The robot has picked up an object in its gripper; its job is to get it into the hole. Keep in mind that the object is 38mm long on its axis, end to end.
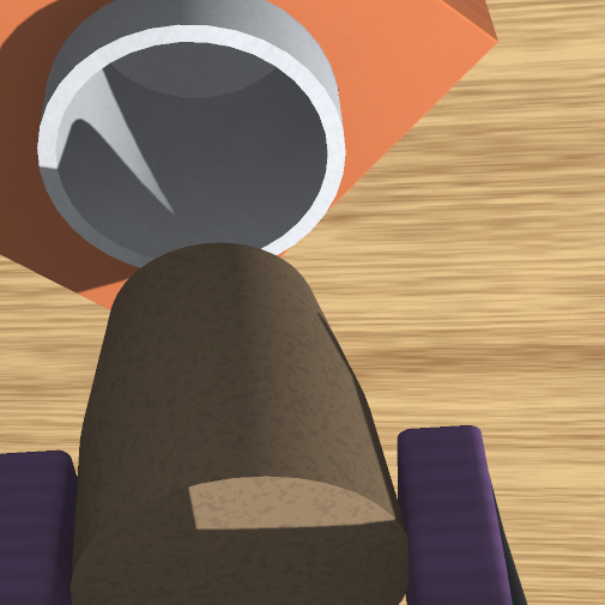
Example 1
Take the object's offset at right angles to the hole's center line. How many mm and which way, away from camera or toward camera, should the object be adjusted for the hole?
14.6 mm toward the camera.

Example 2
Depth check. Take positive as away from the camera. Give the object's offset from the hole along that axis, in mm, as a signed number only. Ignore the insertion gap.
+14.6

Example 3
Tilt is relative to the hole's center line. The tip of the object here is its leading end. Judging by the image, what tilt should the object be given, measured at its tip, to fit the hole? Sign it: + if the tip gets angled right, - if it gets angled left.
4°

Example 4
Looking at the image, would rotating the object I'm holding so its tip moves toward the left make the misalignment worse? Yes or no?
Yes

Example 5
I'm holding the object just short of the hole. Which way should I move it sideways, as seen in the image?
Left.

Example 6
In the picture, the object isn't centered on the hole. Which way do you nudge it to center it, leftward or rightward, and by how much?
Leftward, 2.6 mm
